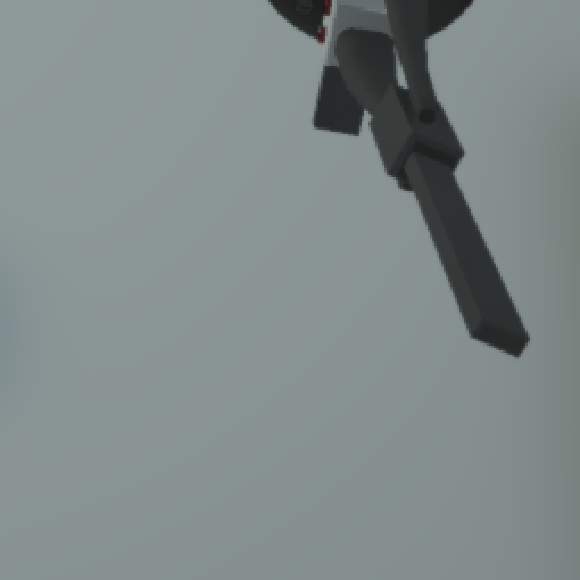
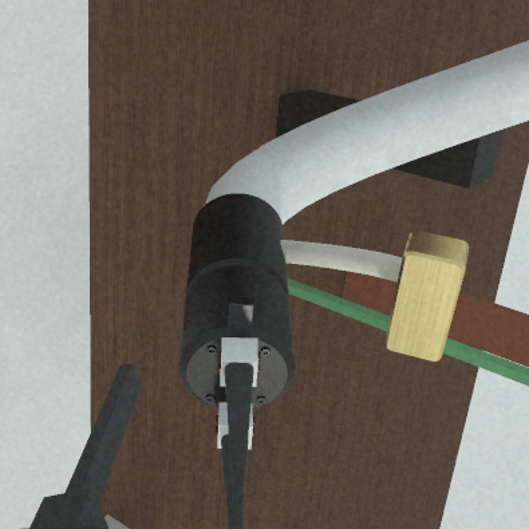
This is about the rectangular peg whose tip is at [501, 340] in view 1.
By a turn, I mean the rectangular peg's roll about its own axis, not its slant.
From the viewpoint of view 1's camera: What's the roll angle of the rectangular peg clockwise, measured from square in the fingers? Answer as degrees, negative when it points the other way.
16
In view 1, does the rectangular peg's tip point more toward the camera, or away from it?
Toward
